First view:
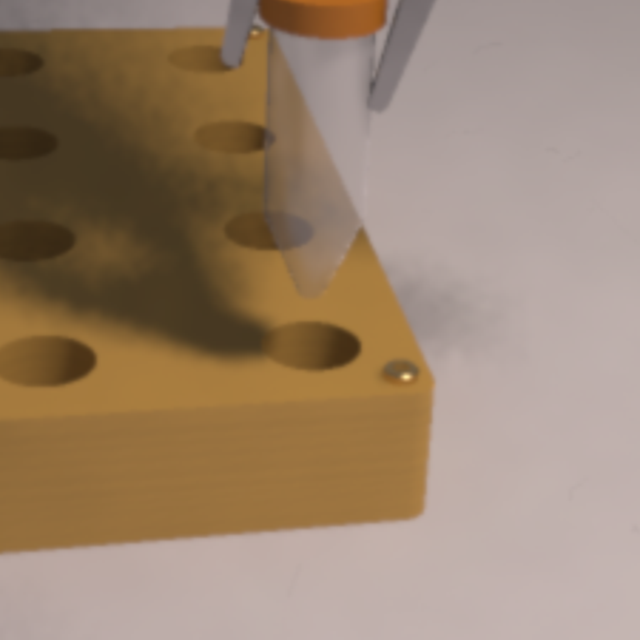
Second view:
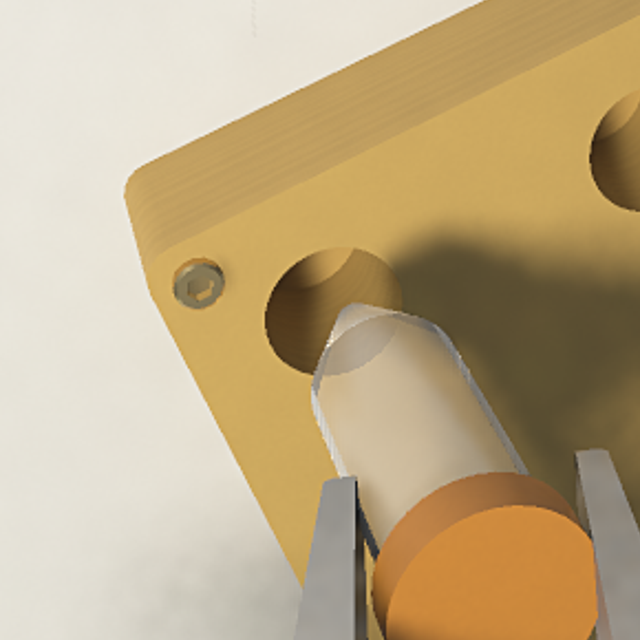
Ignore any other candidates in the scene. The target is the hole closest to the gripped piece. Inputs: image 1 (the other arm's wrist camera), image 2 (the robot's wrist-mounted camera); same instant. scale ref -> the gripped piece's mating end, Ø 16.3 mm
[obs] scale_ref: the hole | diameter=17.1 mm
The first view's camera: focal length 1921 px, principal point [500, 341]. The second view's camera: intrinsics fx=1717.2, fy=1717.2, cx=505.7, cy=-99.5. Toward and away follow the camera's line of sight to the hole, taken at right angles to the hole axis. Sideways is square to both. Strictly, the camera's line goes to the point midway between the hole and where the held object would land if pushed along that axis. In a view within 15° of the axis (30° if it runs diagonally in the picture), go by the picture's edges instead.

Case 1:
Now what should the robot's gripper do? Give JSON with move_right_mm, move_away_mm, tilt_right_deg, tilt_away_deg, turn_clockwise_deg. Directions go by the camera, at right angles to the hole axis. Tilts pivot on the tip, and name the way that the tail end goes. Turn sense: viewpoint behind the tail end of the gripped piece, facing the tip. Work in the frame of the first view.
{"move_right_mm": 0.5, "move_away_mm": 5.9, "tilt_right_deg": 0, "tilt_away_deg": 0, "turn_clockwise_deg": 0}
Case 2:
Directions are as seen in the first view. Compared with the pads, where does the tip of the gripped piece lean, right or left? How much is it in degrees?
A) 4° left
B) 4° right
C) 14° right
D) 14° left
C
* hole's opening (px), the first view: [311, 345]
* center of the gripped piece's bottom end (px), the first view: [310, 292]
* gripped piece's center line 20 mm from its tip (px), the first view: [315, 181]
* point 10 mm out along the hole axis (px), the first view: [313, 293]
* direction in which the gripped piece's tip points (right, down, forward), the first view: [-0.09, 0.87, 0.48]
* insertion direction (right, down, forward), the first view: [-0.09, 0.87, 0.48]
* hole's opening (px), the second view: [334, 312]
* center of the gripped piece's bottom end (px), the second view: [354, 319]
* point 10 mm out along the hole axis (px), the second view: [353, 351]
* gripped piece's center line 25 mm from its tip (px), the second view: [412, 435]
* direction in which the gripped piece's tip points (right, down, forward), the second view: [-0.31, -0.24, 0.92]
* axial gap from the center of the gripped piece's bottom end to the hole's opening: 13 mm
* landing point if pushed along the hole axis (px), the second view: [329, 268]
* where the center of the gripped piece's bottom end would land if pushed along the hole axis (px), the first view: [307, 362]
